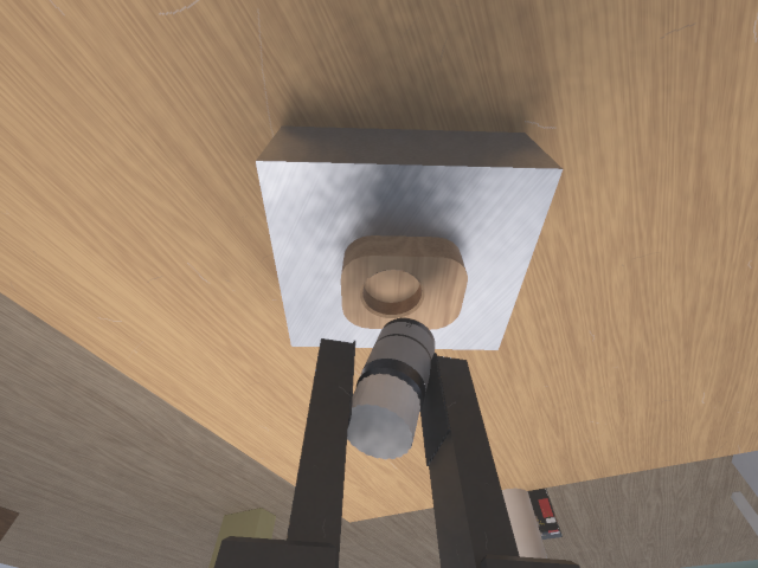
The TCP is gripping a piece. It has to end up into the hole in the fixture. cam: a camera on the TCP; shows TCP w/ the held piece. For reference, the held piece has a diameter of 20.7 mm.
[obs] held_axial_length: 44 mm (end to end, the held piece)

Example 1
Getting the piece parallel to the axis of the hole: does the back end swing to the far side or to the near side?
Far side
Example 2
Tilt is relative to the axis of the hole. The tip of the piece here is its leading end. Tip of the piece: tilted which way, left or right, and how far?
14.0° to the right
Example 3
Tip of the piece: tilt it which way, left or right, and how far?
14.0° to the left
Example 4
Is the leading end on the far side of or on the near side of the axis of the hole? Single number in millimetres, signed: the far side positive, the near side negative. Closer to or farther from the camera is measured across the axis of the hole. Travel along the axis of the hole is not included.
1.9
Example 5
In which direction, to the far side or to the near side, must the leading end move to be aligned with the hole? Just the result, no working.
Near side
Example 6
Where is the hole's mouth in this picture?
(392, 295)
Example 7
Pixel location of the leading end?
(408, 339)
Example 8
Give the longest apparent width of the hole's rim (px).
59 px
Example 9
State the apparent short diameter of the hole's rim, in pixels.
45 px
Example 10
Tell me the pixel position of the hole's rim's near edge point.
(390, 271)
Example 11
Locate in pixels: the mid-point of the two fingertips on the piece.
(388, 366)
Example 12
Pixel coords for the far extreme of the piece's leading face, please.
(407, 357)
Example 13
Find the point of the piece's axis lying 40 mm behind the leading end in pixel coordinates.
(380, 421)
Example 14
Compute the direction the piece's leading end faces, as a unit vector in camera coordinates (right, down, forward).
[0.26, -0.43, 0.87]
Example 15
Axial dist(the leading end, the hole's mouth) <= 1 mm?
No
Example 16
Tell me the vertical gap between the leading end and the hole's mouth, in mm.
23.1 mm
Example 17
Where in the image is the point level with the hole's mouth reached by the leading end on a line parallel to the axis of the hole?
(404, 298)
